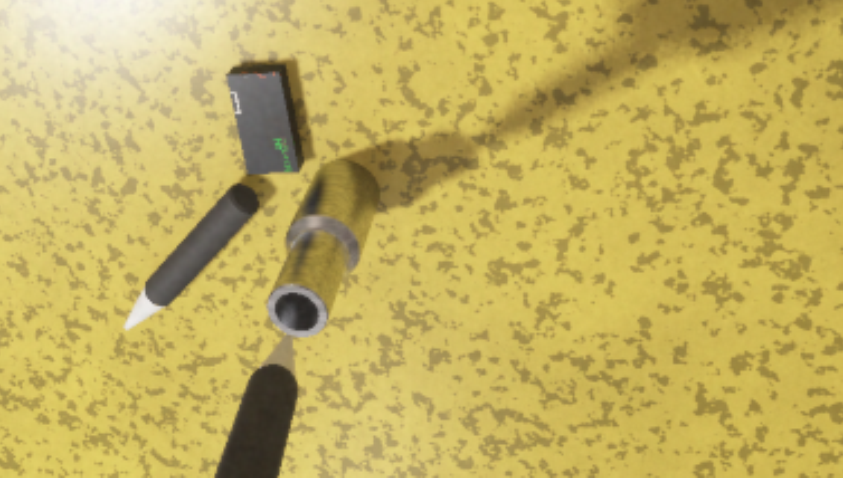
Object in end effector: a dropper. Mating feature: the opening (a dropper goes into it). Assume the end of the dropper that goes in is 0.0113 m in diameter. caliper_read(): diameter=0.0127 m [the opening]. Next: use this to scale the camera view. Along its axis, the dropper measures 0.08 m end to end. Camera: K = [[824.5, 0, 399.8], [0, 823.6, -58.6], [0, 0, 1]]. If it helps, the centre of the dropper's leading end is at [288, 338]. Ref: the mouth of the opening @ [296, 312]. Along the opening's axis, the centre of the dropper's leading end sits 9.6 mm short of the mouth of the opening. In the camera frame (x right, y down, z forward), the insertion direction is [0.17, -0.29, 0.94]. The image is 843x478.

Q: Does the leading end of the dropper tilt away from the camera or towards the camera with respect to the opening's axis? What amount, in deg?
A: 18° away
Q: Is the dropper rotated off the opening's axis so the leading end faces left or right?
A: Left
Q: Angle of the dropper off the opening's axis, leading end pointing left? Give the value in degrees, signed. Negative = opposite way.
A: 3
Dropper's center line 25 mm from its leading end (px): [271, 392]
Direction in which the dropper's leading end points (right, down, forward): [0.02, -0.03, 1.00]
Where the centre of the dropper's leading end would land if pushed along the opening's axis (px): [298, 312]
